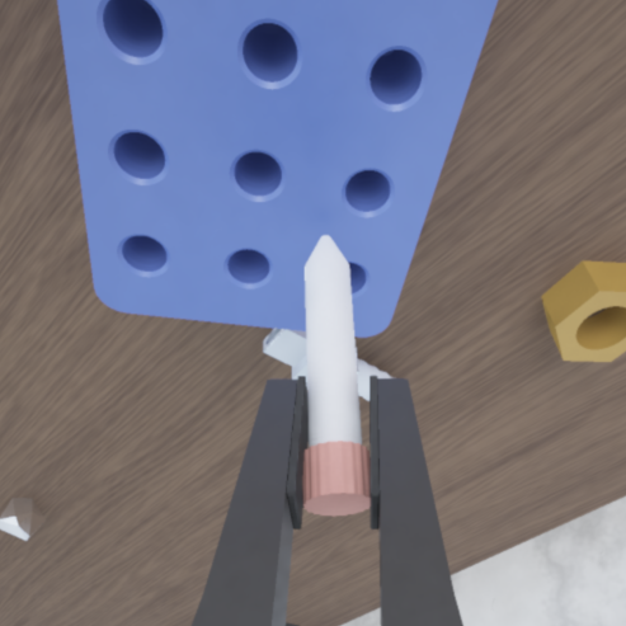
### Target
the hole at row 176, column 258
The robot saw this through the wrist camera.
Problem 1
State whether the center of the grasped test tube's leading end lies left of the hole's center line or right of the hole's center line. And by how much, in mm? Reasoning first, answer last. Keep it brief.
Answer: Tip at [325, 239], hole at [258, 176]
Gap along the axis ≈ 5.4 mm
Pushed straight in, it lands at [324, 227]
Its miss has a component of 65.7 px right
Scale that way ≈ 3.81 px/mm
Offset = 65.7 / 3.81 = 17.2 mm
So: right, 17.2 mm

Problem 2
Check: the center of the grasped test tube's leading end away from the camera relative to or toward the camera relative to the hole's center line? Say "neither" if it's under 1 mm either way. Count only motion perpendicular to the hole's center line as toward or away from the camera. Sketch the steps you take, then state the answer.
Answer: Tip at [325, 239], hole at [258, 176]
Gap along the axis ≈ 5.4 mm
Pushed straight in, it lands at [324, 227]
Its miss has a component of 50.6 px away from the camera
Scale that way ≈ 3.43 px/mm
Offset = 50.6 / 3.43 = 14.8 mm
So: away

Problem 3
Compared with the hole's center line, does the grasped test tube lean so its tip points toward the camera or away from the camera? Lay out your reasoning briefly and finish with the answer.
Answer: If it were straight, the grasped test tube would be seen about 33° from end-on
It's seen about 46° from end-on
Its rear end leans 46 - 33 = 13° away from the camera, so its tip points toward the camera
So: toward
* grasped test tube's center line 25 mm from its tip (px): [329, 314]
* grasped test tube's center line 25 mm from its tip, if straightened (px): [330, 298]
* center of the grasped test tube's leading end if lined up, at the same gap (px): [257, 187]
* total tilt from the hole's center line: 13°
